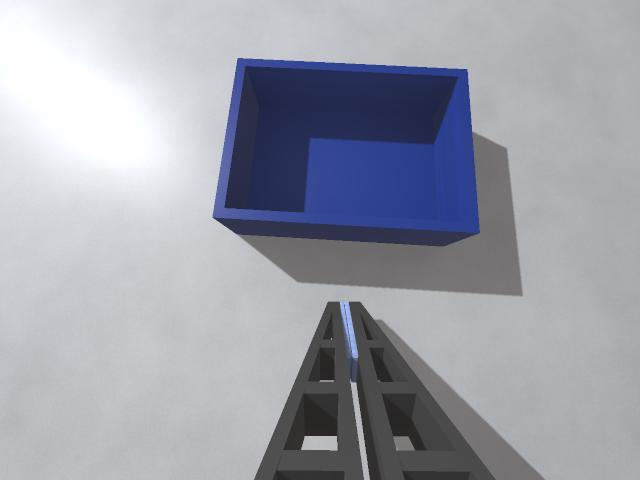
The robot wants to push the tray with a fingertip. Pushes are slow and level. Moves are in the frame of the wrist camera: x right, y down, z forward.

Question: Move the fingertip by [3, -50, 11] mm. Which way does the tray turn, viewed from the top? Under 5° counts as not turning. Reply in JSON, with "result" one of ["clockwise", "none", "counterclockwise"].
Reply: {"result": "none"}
